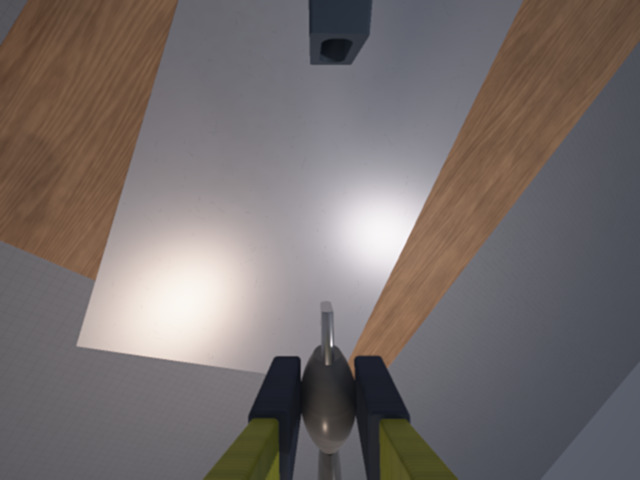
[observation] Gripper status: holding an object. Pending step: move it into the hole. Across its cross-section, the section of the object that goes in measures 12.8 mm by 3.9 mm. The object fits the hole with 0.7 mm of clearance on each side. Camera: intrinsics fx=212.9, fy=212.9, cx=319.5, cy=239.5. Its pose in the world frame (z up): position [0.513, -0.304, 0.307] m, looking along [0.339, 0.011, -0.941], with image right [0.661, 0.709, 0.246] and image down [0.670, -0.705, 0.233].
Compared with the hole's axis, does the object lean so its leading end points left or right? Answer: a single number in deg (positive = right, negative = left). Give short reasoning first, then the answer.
Leading end at [326, 306]
50 mm back along its center line: [329, 455]
If it were straight, that would be at [324, 388]
The difference has a component of 5.1 px right
At about 2.56 px/mm, that's 5.1 / 2.56 = 2.0 mm
Its tail end leans asin(2.0 / 50) = 2° that way, so its leading end points left
So: -2

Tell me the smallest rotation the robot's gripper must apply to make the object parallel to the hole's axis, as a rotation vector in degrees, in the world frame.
[19, 20, 6]

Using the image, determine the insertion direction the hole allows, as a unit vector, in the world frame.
[-0.75, 0.62, 0.23]

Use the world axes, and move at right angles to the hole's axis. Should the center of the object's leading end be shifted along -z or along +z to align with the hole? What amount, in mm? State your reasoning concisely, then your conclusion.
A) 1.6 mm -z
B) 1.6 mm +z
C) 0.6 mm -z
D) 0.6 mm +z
Move right ≈ 0.6 mm, along [0.66, 0.69, 0.29]
Move to the far side ≈ -1.5 mm, along [0.02, 0.37, -0.93]
z: 0.6 × 0.29 + -1.5 × -0.93 = 1.6 mm
So: B

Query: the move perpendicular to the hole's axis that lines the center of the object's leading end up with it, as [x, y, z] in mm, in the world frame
[0.4, -0.1, 1.5]

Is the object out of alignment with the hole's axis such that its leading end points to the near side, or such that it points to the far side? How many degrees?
Far side, 28 deg

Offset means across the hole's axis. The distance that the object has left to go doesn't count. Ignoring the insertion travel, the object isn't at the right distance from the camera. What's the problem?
It's too far from the camera.

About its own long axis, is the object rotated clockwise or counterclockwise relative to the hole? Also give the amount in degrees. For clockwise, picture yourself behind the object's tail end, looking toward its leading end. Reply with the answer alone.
0 deg

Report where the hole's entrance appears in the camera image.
[334, 52]

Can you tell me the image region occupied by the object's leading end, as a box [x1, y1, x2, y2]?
[320, 301, 333, 312]

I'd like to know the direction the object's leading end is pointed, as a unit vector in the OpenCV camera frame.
[-0.02, -1.00, 0.01]

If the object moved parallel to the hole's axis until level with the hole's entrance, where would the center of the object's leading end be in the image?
[331, 54]
